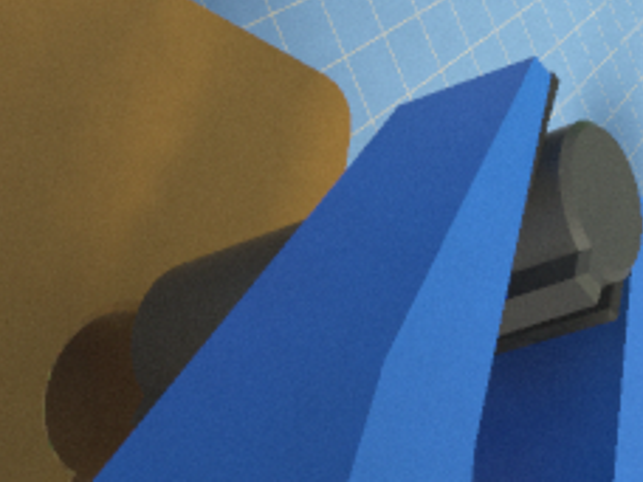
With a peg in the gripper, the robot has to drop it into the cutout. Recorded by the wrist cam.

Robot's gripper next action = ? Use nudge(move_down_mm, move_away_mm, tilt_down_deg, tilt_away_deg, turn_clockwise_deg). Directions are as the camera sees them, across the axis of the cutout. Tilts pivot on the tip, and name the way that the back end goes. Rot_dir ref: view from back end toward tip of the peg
nudge(2.6, -2.2, 1, -1, -20)
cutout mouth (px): x=122, y=388
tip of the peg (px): x=188, y=339
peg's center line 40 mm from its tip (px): x=531, y=221
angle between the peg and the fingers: 91°
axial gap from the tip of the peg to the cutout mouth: 6.2 mm
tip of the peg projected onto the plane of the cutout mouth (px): x=140, y=354
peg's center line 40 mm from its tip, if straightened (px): x=530, y=230
